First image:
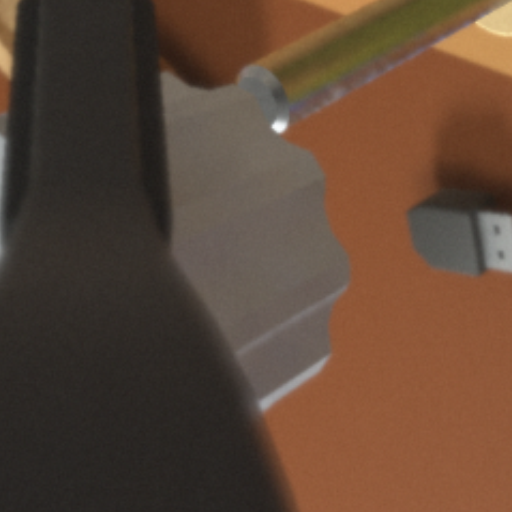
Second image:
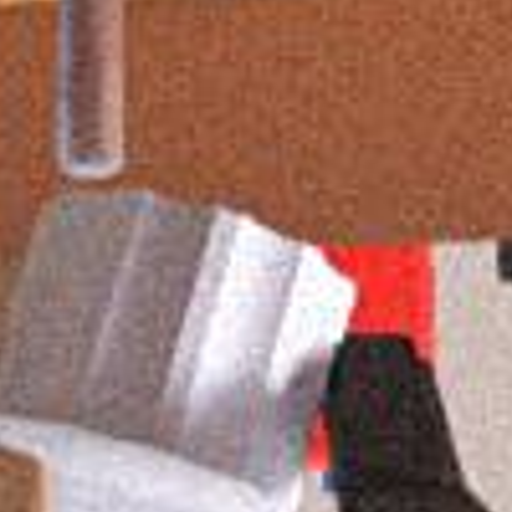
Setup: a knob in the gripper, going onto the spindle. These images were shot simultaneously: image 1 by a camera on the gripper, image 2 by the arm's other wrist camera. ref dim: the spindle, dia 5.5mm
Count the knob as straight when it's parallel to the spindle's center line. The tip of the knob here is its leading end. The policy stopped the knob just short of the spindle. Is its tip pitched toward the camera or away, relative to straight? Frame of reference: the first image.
Its tip is pitched away from the camera.
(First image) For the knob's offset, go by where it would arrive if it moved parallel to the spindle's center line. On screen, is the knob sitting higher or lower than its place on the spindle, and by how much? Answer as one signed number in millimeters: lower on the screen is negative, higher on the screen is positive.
-7.1 mm
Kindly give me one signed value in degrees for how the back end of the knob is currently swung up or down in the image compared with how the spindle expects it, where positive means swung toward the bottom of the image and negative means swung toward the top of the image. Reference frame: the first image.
-5°
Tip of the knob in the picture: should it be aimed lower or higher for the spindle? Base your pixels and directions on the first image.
higher
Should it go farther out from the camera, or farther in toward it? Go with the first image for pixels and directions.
Farther in toward the camera, 5.7 mm.
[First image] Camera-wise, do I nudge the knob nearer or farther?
nearer
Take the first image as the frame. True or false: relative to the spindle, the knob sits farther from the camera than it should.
True
